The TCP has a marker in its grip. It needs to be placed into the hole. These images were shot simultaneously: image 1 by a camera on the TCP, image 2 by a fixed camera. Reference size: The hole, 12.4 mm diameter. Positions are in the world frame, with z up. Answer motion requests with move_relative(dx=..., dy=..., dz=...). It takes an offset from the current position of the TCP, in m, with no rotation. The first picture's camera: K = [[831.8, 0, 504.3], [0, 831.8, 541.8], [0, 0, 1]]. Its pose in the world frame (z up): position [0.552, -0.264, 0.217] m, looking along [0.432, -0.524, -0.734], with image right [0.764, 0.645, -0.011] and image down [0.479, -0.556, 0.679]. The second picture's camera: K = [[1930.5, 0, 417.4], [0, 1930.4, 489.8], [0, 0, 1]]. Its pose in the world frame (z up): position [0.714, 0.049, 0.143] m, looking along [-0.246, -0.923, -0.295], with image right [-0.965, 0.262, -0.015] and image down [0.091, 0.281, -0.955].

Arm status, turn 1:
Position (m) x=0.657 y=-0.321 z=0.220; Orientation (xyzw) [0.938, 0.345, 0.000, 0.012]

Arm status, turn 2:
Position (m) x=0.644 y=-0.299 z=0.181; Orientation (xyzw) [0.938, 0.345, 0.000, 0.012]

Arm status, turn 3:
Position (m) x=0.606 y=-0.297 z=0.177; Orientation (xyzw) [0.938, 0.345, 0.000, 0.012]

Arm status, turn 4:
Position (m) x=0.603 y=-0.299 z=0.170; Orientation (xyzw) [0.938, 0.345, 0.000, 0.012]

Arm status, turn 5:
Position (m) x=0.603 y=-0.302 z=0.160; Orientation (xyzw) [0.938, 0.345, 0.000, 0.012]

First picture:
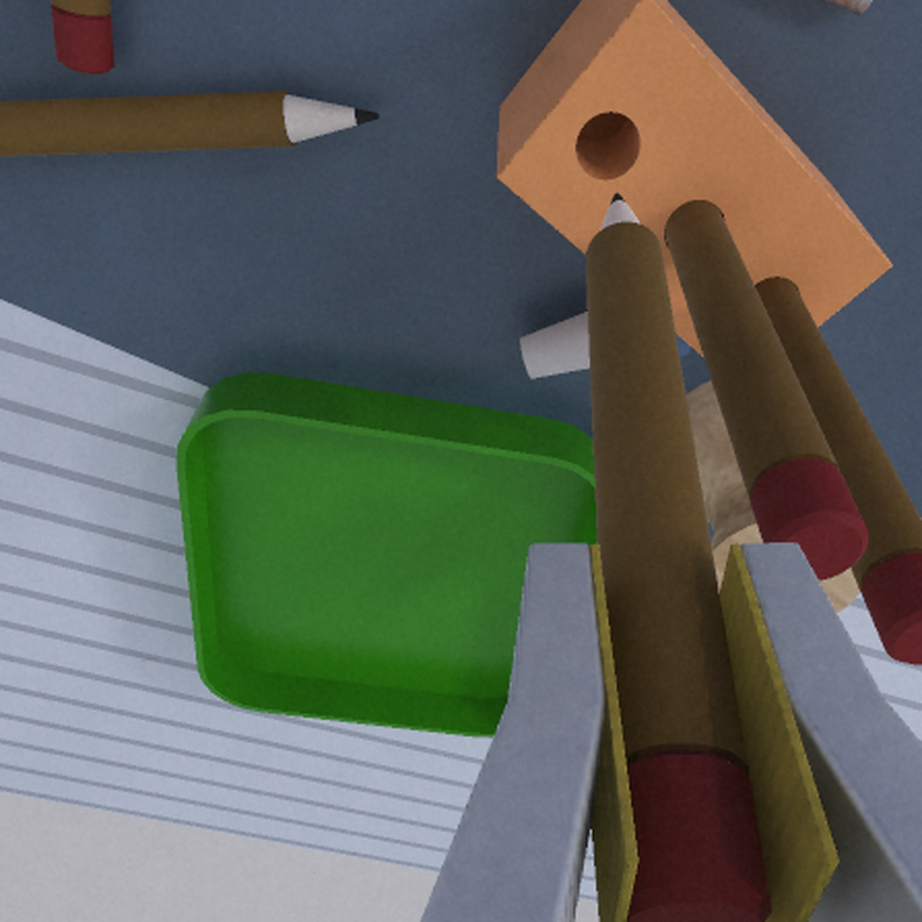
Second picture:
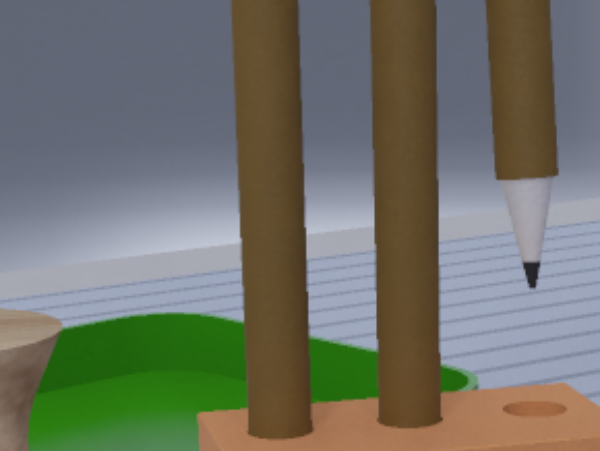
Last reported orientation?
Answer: [0.938, 0.345, 0.000, 0.012]
